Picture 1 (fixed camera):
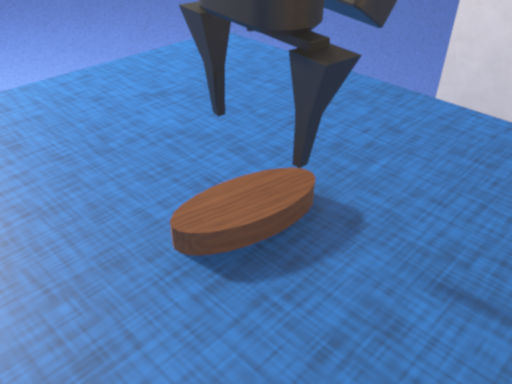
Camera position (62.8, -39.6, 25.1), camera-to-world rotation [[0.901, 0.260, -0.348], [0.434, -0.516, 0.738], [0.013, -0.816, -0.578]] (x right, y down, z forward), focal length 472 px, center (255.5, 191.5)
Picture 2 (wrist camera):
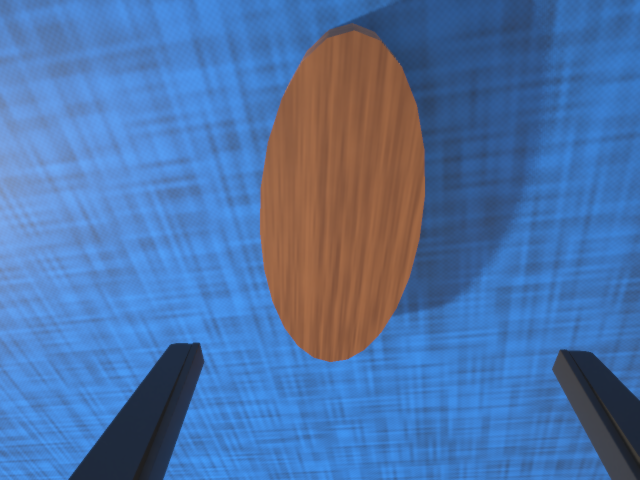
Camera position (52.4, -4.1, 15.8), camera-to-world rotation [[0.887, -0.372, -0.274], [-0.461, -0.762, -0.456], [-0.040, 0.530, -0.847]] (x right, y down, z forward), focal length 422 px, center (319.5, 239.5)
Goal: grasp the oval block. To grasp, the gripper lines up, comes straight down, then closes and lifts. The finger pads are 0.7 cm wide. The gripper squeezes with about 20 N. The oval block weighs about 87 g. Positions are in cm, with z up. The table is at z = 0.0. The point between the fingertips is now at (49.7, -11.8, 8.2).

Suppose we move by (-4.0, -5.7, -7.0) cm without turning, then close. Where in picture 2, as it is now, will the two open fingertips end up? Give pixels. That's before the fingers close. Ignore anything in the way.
(244, 343) and (429, 346)

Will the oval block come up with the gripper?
No
